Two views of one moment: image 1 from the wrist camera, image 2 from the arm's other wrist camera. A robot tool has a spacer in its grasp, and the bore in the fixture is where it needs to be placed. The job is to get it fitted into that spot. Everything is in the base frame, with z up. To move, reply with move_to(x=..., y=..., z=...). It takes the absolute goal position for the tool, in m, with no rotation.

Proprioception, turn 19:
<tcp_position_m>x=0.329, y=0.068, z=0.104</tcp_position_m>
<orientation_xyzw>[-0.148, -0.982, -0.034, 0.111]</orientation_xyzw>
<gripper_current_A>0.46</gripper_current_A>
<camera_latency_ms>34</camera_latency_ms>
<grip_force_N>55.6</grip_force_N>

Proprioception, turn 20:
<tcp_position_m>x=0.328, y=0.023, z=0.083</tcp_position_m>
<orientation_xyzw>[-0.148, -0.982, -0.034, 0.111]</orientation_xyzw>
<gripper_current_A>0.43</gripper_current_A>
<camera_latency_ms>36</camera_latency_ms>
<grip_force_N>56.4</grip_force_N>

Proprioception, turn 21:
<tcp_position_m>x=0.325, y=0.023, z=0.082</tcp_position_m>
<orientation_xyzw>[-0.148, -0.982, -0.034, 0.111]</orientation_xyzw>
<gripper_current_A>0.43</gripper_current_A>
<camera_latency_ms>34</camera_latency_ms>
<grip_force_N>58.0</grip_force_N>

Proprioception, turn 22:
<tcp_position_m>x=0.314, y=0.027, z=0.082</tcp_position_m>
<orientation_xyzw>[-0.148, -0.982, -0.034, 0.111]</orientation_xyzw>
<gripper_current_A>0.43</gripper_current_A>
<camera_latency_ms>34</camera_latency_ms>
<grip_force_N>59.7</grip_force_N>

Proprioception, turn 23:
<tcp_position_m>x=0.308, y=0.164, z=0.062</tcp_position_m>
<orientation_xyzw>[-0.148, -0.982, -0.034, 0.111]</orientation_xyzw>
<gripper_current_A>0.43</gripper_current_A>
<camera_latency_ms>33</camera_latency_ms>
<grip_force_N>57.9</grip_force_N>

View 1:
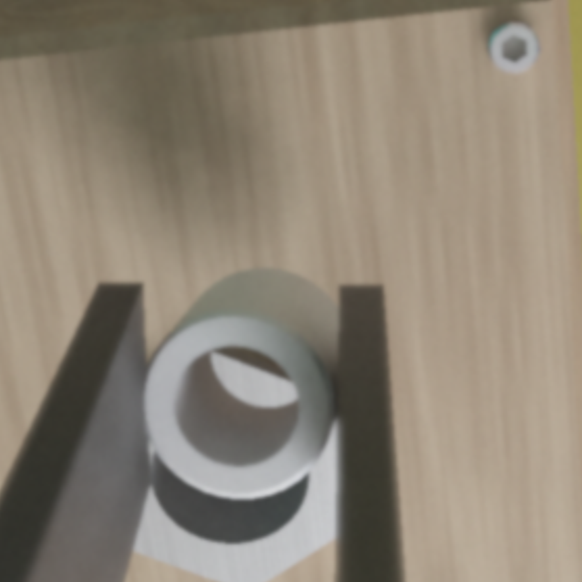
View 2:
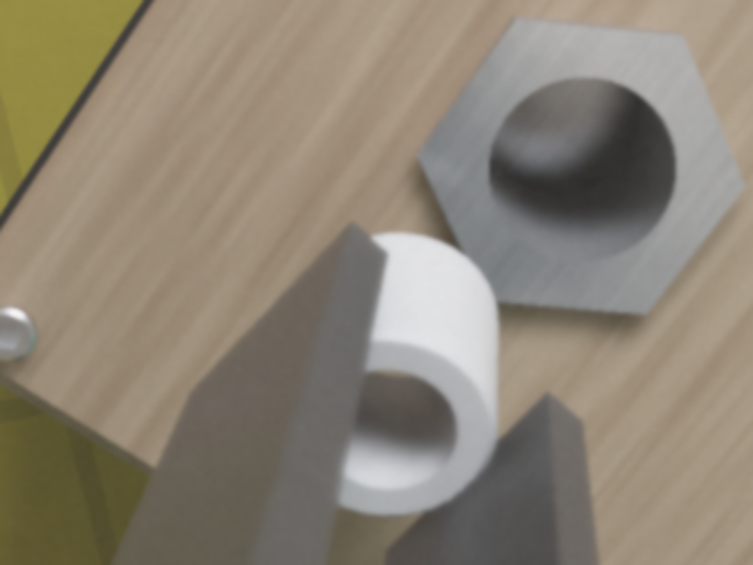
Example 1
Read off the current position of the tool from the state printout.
x=0.308, y=0.164, z=0.062

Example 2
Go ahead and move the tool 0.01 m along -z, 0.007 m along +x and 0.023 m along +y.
move_to(x=0.315, y=0.187, z=0.052)
